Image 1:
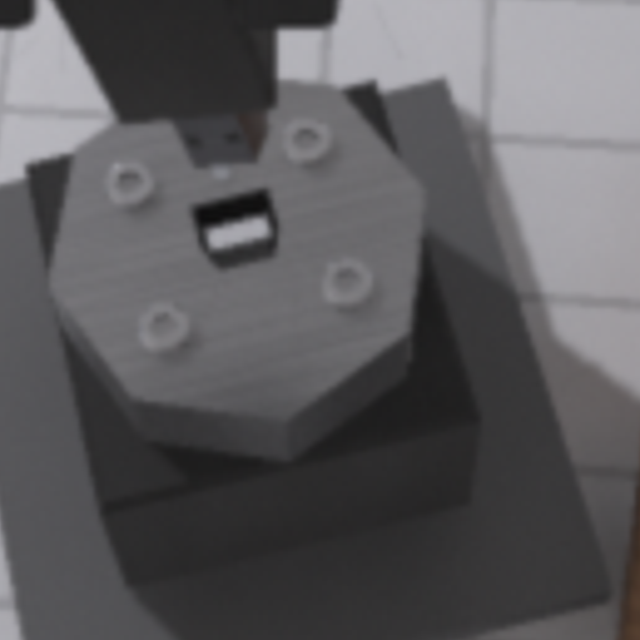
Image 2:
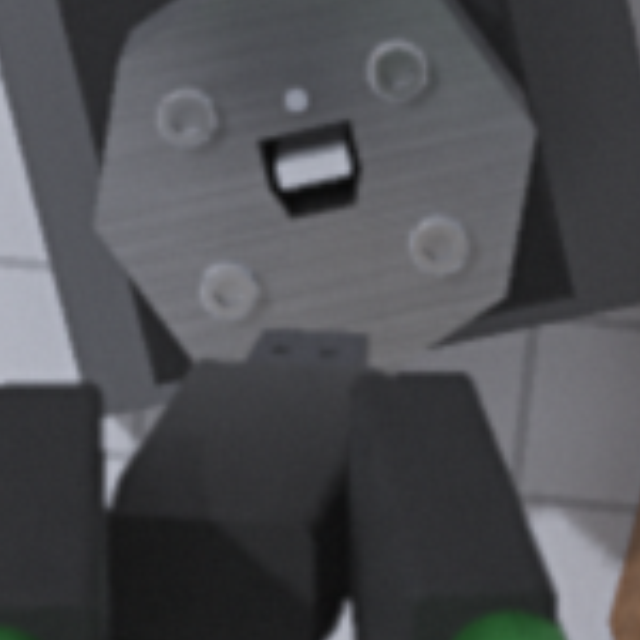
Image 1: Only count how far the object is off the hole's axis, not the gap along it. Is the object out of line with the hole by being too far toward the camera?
Yes

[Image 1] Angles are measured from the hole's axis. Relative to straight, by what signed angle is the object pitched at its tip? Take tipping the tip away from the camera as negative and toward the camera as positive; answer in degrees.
+2°

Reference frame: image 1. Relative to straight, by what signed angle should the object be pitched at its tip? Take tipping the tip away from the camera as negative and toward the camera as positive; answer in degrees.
-2°

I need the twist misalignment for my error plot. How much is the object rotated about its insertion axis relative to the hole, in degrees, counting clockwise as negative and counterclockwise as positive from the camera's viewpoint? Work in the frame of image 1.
-13°

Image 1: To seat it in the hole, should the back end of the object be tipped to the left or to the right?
right

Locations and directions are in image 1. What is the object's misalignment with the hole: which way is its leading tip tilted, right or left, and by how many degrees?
Right, 8 degrees
